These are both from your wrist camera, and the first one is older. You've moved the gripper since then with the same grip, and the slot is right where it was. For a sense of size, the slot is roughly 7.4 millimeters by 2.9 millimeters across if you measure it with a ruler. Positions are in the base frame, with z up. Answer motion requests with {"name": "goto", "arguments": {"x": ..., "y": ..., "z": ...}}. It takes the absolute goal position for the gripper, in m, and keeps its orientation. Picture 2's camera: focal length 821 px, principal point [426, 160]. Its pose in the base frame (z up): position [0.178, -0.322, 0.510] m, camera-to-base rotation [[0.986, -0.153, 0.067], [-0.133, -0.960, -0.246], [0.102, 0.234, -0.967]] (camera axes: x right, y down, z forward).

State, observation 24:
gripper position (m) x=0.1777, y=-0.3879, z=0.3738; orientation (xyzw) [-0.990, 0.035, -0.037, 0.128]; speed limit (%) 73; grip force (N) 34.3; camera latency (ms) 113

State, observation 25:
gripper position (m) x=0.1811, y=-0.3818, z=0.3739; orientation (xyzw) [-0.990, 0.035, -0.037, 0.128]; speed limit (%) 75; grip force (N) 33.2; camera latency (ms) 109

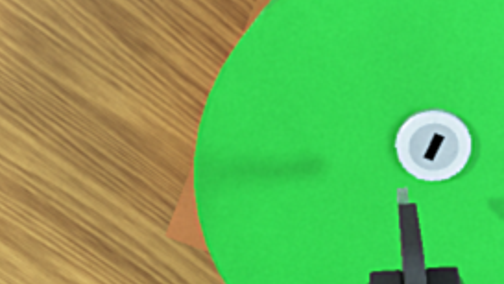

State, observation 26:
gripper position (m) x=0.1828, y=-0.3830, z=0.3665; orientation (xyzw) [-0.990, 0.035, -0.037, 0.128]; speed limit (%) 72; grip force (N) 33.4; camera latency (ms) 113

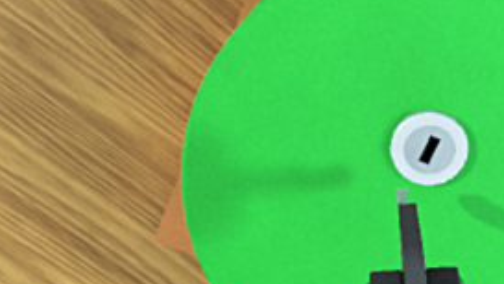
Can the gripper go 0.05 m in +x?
{"name": "goto", "arguments": {"x": 0.2328, "y": -0.3830, "z": 0.3665}}
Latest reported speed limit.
72%
